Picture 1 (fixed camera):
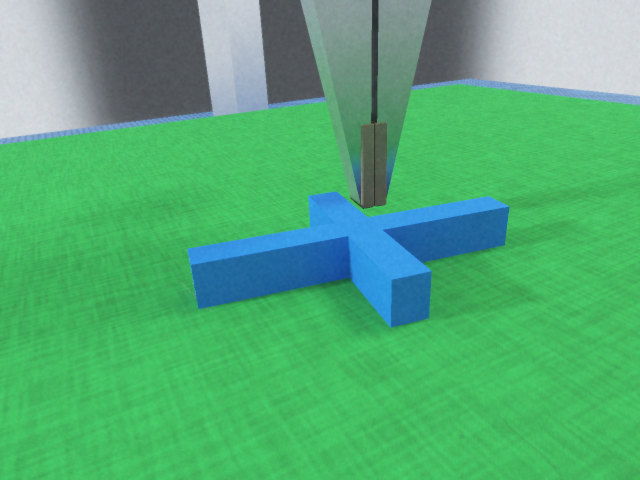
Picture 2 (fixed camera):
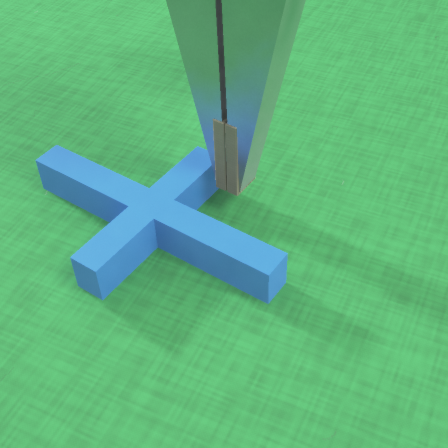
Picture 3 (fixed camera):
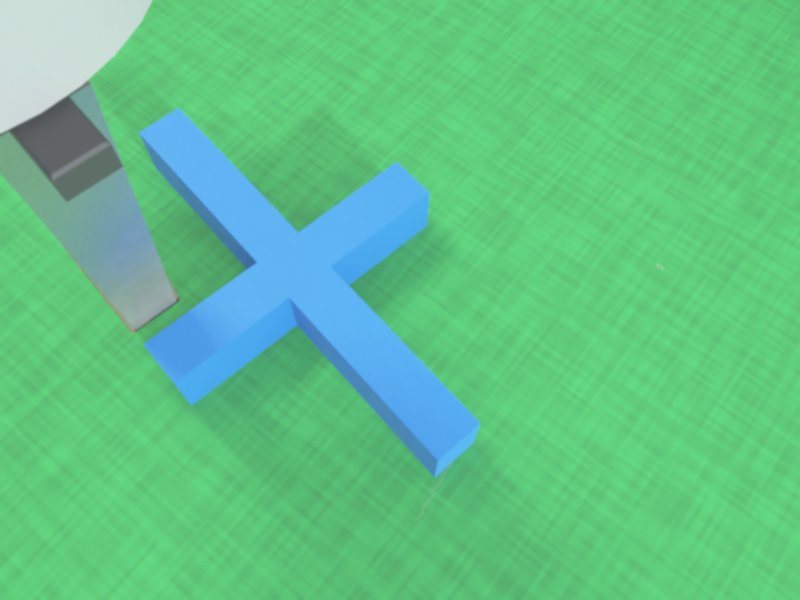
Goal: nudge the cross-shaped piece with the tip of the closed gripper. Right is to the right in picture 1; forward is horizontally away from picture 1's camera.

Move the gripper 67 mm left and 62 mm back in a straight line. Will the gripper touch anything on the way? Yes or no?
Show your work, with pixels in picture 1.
Path of the gripper's tip: (367, 201) to (209, 264)
Height above the table: 14 mm to 14 mm
After 7 mm, a finger hits the cross-shaped piece at (338, 193).
Answer: Yes
